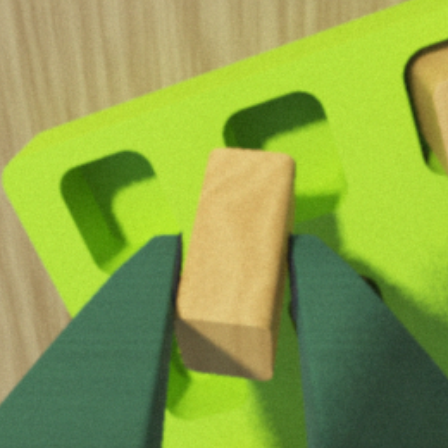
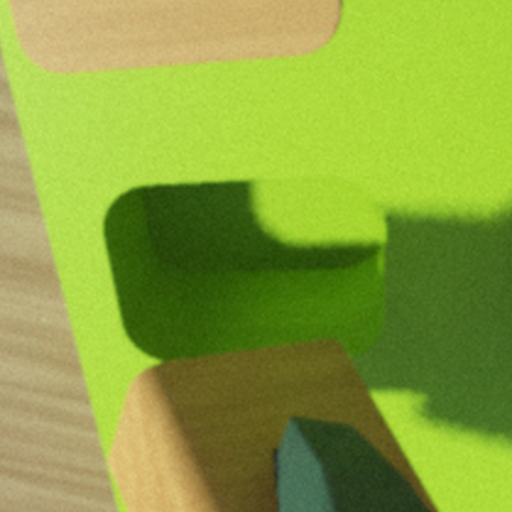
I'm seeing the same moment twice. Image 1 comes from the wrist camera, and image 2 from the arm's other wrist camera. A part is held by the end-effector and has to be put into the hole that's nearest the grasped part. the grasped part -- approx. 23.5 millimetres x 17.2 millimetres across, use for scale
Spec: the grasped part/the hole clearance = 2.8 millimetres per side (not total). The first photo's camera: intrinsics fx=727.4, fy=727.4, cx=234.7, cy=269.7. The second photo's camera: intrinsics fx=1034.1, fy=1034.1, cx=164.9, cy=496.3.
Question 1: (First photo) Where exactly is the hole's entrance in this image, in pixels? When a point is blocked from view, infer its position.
(286, 162)
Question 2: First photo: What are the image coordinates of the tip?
(253, 187)
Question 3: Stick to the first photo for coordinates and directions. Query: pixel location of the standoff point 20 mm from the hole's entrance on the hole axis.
(286, 196)
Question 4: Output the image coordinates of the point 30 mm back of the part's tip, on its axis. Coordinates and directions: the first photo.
(231, 315)
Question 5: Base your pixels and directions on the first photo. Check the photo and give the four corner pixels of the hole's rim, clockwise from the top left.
(214, 118), (316, 83), (354, 205), (258, 234)
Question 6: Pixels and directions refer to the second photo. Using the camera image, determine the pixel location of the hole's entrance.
(245, 278)
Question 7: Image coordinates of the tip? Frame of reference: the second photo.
(223, 405)
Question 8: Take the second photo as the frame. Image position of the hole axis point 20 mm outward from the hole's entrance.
(222, 401)
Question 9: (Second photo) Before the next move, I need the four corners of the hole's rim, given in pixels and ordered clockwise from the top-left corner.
(92, 187), (385, 172), (384, 360), (130, 364)
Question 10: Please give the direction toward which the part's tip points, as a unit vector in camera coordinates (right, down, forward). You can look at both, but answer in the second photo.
[-0.35, -0.81, 0.47]
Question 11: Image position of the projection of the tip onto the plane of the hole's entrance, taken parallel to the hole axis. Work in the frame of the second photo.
(237, 328)
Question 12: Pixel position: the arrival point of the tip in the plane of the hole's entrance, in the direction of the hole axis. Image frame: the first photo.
(255, 166)
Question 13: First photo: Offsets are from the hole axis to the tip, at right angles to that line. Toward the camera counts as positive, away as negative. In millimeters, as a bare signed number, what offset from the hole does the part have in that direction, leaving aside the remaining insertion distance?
-1.0
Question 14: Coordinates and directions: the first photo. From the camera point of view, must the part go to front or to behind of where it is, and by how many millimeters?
To front, 1.0 mm
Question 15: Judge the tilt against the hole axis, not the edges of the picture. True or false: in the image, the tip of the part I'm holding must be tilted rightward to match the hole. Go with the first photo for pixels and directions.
False
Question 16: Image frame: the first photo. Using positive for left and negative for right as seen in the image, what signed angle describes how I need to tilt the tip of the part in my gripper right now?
5.9°
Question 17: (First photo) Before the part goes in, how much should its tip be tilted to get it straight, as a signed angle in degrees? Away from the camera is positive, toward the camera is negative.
+31.7°
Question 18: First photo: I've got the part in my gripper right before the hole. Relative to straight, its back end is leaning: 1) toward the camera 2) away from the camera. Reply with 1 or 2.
2
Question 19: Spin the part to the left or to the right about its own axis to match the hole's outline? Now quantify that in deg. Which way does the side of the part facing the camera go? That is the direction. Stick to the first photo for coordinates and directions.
left, 20.1°
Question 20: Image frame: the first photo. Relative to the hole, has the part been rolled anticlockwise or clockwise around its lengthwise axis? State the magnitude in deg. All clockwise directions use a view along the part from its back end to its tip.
clockwise, 20.1°
